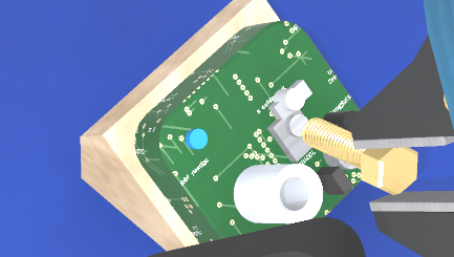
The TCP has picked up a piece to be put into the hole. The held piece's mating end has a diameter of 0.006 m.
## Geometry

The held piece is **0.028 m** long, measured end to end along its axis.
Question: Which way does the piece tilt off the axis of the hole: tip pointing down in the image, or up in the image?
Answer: Up
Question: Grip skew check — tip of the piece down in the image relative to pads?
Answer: No
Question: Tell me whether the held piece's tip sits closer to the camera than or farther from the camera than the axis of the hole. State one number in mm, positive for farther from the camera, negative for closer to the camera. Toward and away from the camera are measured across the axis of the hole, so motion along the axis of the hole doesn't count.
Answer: -6.8
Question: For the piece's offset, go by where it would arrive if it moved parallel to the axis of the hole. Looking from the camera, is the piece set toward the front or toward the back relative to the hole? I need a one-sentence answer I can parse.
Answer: It is set toward the front.
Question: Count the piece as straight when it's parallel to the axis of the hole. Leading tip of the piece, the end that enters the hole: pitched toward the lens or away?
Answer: Toward the lens
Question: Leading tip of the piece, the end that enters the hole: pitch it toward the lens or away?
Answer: Away
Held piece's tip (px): (313, 131)
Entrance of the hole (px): (297, 193)
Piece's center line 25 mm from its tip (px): (391, 166)
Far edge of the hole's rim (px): (312, 193)
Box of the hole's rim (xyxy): [282, 176, 312, 210]
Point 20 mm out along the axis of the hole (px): (349, 193)
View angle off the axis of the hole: 31°
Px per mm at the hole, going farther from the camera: 4.1
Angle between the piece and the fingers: 18°
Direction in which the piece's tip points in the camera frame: [-0.55, -0.26, 0.79]
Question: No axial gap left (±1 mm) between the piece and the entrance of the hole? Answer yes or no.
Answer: No
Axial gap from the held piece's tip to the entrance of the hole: 18.2 mm
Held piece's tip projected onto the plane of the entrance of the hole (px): (267, 134)
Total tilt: 18°
